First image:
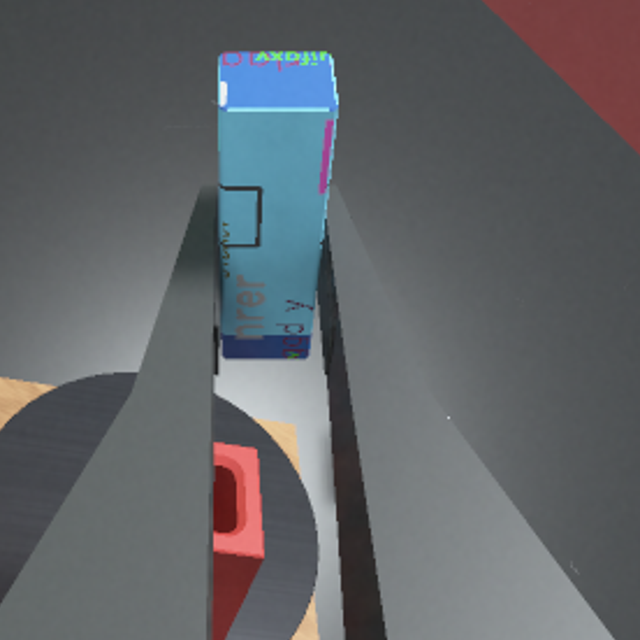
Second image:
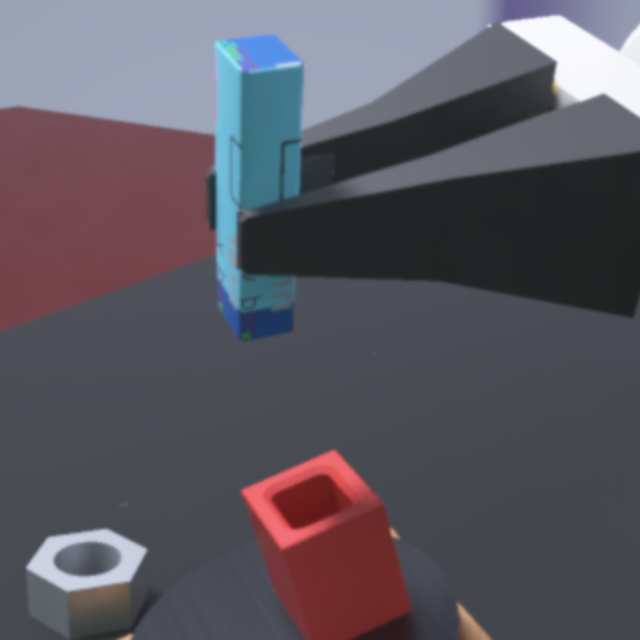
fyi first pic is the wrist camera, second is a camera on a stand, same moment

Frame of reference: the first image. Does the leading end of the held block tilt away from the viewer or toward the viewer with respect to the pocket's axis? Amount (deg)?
Away, 16 degrees

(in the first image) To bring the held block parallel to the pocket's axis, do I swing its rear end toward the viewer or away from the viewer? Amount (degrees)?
Away, 16 degrees

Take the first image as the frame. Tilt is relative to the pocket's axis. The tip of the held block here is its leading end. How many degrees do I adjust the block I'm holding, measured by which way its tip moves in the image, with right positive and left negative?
-11°

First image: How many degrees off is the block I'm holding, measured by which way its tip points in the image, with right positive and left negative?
11°

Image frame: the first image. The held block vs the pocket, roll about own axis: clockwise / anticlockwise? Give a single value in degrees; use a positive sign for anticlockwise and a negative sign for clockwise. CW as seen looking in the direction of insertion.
0

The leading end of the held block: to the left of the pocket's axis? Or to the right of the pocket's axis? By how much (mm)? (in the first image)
Right, 1.6 mm

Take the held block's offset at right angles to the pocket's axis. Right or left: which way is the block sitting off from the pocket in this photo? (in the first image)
right
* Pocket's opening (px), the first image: [194, 489]
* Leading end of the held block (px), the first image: [264, 330]
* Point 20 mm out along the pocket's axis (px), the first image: [217, 427]
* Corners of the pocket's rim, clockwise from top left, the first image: [150, 450], [237, 463], [240, 530], [146, 517]
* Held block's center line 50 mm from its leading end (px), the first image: [274, 132]
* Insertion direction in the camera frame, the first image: [-0.26, 0.82, 0.51]
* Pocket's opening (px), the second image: [309, 496]
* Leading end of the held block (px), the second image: [254, 318]
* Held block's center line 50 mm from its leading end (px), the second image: [258, 102]
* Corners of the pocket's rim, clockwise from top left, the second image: [265, 491], [324, 465], [355, 501], [293, 529]
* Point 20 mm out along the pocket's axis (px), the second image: [288, 426]
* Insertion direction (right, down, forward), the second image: [0.25, 0.84, 0.48]
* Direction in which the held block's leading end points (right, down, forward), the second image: [-0.03, 0.77, 0.63]
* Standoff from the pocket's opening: 47.8 mm
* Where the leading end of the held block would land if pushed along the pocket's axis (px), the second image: [307, 492]
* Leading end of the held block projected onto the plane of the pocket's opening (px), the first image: [201, 491]

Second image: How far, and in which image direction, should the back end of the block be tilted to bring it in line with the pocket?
15° to the left
